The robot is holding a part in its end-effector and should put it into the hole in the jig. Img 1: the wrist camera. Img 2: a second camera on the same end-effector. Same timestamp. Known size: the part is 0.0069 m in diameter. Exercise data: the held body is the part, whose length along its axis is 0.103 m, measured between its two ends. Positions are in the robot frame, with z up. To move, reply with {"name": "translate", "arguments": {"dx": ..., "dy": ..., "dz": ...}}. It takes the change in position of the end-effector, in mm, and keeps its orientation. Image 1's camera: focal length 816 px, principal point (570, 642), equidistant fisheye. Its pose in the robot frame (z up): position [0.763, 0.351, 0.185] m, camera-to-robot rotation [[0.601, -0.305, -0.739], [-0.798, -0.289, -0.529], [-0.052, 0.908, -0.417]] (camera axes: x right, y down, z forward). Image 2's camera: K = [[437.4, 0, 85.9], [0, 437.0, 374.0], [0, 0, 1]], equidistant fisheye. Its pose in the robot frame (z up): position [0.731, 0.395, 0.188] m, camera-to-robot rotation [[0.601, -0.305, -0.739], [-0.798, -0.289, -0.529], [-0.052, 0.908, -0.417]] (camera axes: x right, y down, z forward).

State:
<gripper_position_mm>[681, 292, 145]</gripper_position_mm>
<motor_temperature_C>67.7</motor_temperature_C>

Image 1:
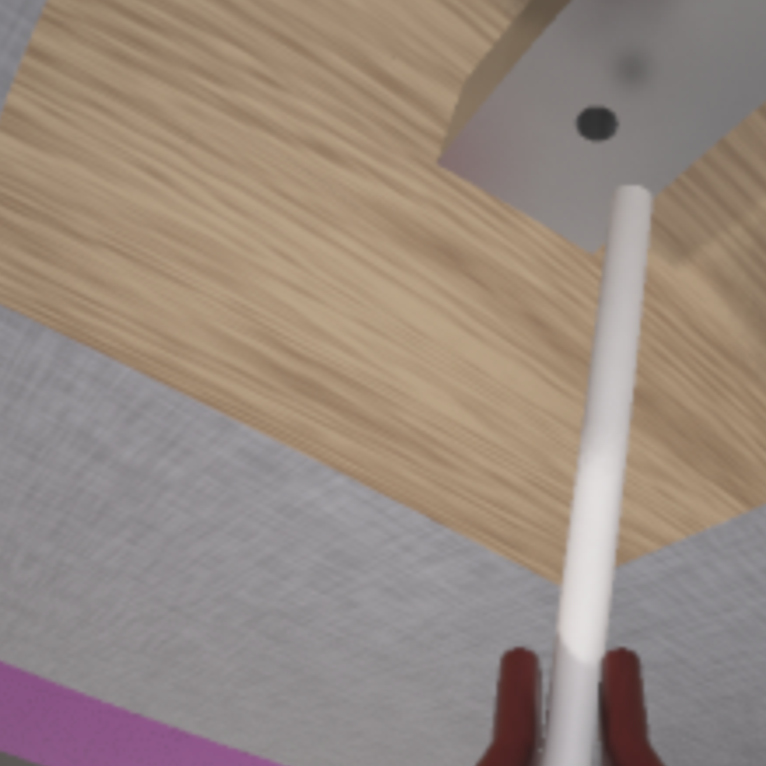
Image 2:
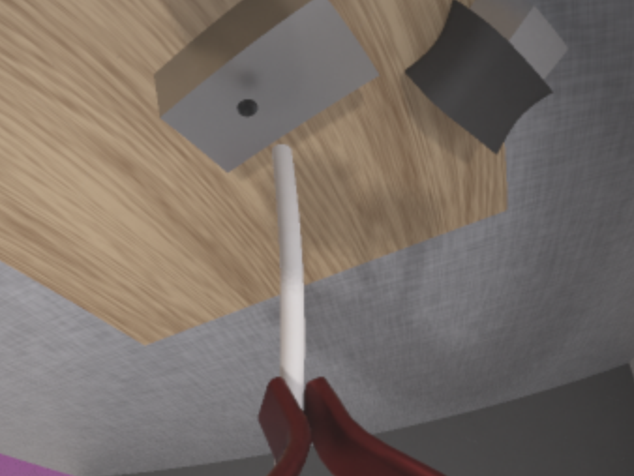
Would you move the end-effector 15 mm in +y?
{"name": "translate", "arguments": {"dx": 0, "dy": 15, "dz": 0}}
